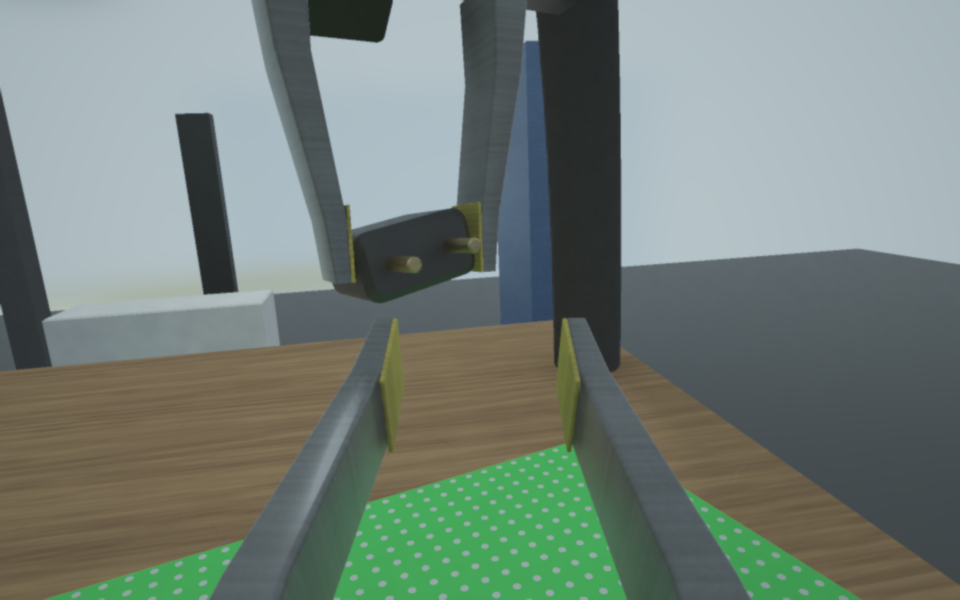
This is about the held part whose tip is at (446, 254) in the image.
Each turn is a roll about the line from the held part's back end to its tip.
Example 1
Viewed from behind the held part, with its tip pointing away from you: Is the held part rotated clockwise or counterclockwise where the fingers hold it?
clockwise
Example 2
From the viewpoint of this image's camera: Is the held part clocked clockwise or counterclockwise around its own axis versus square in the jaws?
counterclockwise
